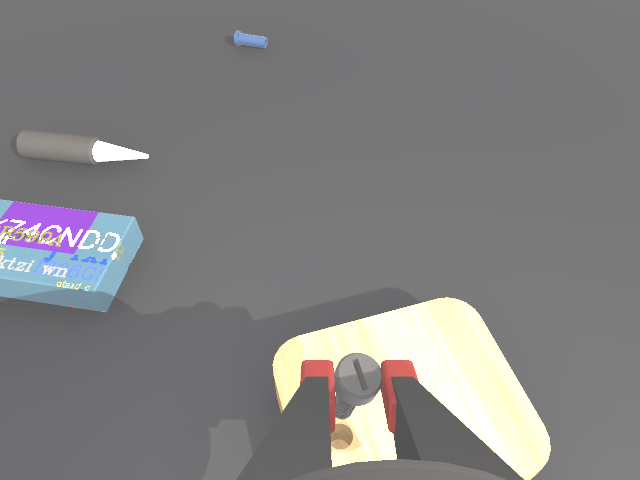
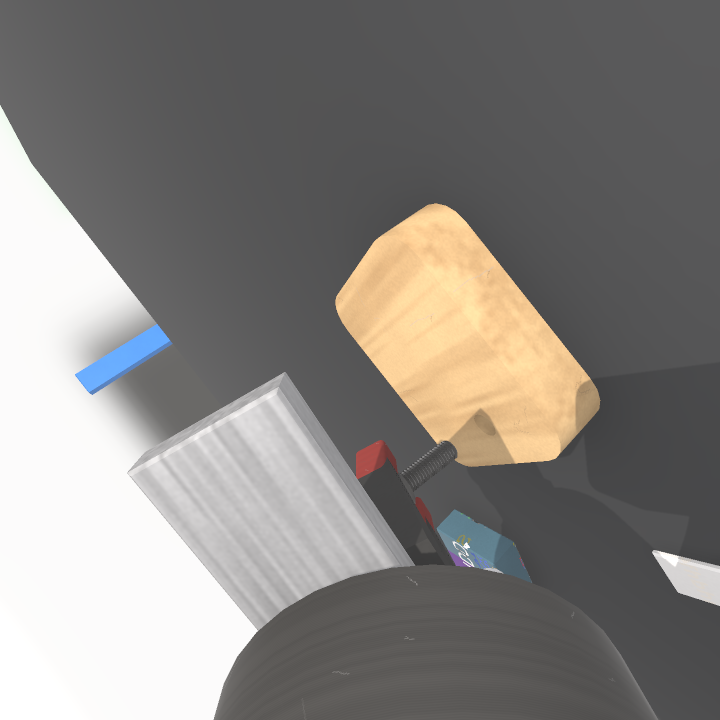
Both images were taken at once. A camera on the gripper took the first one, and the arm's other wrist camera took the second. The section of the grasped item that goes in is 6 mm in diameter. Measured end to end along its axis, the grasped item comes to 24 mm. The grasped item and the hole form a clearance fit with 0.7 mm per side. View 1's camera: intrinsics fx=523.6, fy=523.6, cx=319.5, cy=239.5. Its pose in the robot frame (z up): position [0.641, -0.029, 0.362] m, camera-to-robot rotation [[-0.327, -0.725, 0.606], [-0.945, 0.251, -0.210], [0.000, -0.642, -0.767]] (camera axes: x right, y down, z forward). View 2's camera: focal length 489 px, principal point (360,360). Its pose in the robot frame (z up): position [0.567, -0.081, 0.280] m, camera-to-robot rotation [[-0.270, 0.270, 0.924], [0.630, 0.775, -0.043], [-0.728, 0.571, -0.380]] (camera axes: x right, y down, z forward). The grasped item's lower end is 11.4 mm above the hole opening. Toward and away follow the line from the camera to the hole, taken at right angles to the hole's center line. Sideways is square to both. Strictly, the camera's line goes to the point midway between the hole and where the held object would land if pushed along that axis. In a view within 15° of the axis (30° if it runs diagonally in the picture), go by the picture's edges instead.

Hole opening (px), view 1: (340,436)
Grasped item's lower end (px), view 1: (341,408)
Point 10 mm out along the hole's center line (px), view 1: (341,423)
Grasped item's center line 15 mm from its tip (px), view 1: (352,388)
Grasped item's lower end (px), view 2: (450,449)
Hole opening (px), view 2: (484,425)
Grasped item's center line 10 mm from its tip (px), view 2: (424,468)
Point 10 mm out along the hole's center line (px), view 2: (461,448)
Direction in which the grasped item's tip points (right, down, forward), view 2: [0.77, -0.44, 0.46]
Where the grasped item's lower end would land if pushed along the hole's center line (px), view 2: (476,423)
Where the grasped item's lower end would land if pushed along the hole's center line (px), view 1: (340,424)
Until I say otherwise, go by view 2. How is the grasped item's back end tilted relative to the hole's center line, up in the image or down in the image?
Up
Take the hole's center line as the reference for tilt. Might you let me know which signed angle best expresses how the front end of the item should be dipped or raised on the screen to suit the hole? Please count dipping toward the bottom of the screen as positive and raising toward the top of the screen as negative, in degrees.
-6°
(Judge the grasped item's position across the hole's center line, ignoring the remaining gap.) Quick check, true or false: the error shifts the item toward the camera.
False
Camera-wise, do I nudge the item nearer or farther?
nearer
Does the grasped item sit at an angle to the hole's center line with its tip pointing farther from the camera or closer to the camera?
Farther
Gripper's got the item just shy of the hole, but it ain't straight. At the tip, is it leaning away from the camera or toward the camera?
Away
